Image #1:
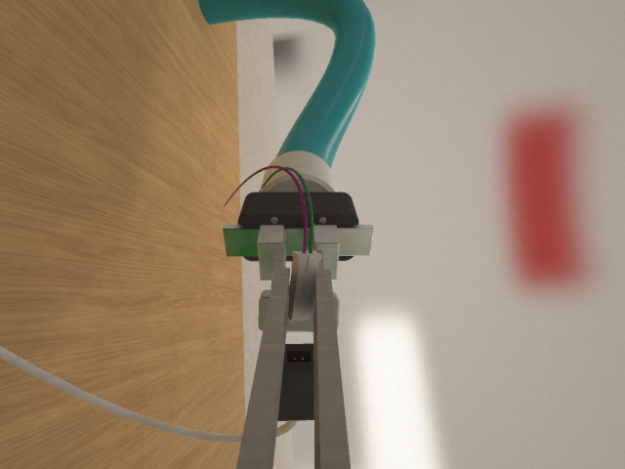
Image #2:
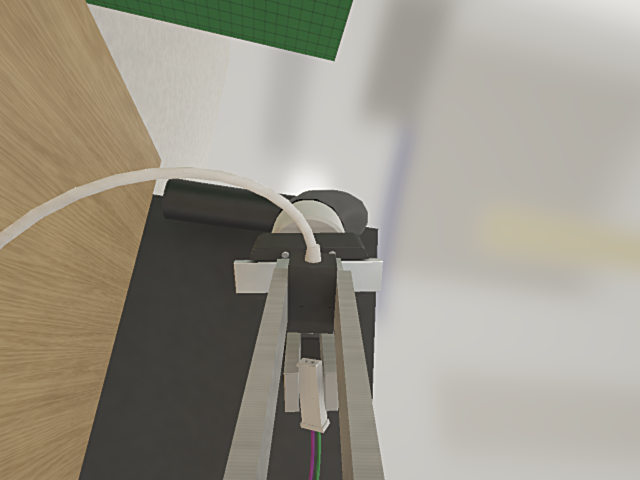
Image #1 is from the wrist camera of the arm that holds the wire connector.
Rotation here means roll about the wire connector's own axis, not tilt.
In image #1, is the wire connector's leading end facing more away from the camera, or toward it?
away
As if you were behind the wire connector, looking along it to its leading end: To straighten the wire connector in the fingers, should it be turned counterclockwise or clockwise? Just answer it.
clockwise
